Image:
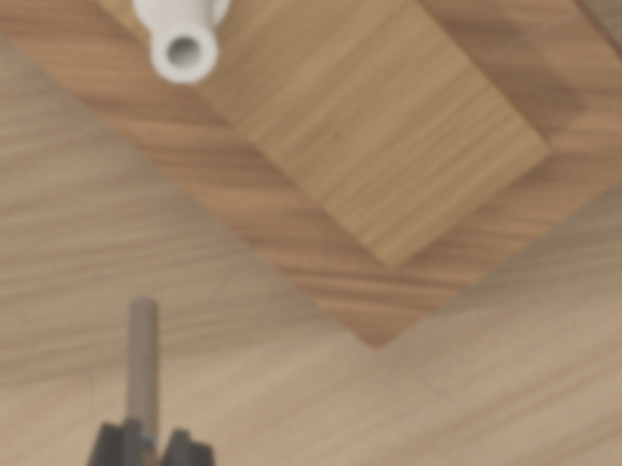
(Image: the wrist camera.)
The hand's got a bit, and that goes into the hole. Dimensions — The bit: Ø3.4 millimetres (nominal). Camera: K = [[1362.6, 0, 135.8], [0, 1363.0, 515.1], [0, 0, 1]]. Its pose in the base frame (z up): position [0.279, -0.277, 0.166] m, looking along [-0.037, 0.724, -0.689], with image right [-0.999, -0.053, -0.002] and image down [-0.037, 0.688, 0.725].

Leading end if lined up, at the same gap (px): [187, 135]
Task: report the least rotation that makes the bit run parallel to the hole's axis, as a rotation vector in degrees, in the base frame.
[0, 0, 0]
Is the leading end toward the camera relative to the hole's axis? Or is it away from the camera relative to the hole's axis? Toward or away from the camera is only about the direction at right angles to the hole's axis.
Away
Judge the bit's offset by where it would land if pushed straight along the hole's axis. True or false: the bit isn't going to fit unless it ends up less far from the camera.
True
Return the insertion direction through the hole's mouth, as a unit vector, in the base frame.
[0.00, 0.00, -1.00]
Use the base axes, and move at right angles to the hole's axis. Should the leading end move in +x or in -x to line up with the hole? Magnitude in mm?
-x, 3 mm
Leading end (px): [143, 306]
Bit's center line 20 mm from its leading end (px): [142, 431]
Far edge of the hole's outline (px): [184, 69]
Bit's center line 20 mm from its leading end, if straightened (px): [143, 431]
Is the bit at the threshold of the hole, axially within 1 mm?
No
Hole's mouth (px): [184, 52]
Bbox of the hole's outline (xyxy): [166, 35, 202, 69]
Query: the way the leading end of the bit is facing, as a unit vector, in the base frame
[-0.01, 0.00, -1.00]
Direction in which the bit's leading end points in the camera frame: [0.01, -0.73, 0.69]
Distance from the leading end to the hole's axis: 21 mm
